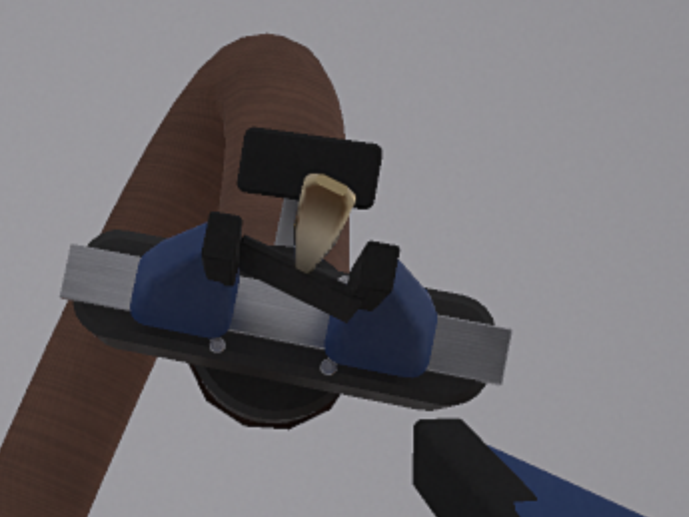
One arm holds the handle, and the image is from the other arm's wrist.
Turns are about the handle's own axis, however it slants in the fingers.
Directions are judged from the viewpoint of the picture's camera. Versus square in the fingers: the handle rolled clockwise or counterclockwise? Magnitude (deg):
16 deg clockwise
